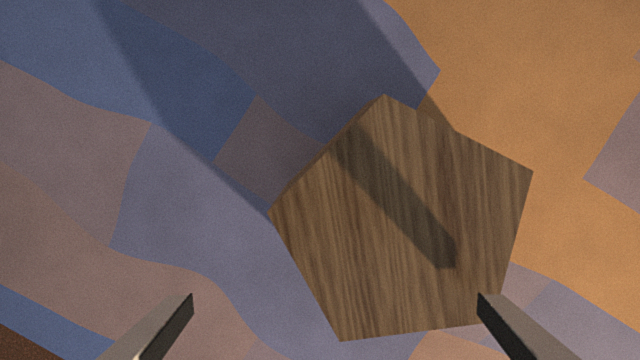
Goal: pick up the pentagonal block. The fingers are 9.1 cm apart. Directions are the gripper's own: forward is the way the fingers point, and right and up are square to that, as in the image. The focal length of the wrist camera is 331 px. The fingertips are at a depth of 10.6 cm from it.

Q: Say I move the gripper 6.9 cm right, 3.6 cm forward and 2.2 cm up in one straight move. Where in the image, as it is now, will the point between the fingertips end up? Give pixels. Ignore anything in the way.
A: [500, 205]

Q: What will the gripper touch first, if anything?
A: The pentagonal block
